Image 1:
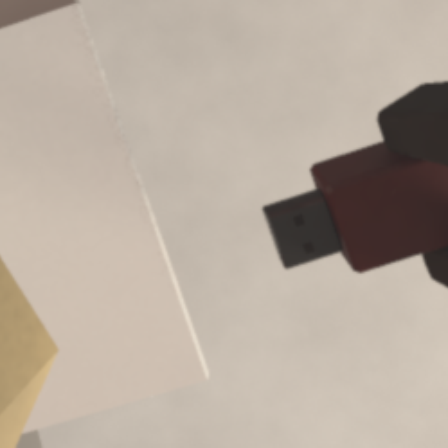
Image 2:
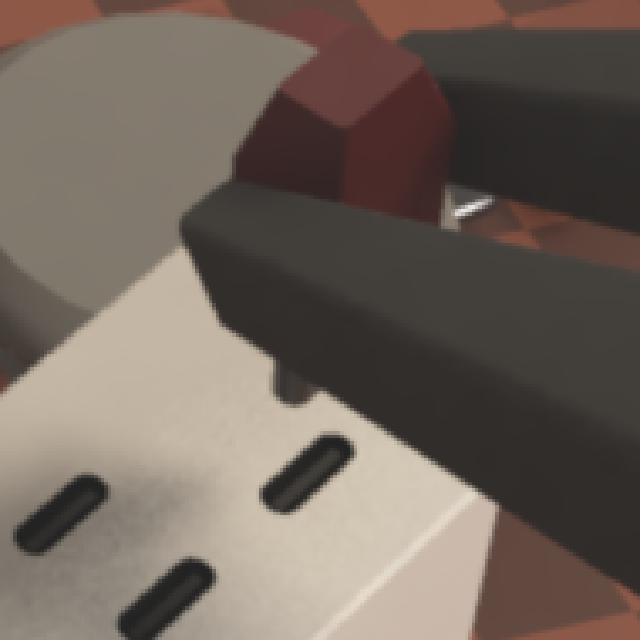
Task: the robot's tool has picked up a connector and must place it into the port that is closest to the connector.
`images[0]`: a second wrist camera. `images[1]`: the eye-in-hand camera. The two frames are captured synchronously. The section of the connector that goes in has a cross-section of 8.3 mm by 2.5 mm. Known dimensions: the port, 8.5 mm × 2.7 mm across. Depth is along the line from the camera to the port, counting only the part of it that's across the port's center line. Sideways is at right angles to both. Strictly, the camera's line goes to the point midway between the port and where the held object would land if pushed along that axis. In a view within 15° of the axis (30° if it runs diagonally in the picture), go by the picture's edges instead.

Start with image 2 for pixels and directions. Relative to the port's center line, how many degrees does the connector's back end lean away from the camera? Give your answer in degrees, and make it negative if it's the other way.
-1
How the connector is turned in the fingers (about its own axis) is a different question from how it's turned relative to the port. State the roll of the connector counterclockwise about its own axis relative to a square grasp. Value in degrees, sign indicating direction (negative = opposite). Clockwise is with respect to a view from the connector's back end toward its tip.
0
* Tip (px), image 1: (273, 238)
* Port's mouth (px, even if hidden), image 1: (171, 269)
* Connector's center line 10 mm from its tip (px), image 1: (356, 211)
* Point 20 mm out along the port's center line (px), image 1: (337, 219)
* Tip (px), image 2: (320, 367)
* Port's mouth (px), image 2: (307, 473)
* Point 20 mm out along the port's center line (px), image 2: (329, 296)
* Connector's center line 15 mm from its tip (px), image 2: (334, 227)
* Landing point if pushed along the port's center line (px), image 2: (307, 473)
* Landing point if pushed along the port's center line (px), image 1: (171, 269)
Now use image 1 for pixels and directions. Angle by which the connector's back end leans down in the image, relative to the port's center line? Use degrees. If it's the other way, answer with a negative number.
-1
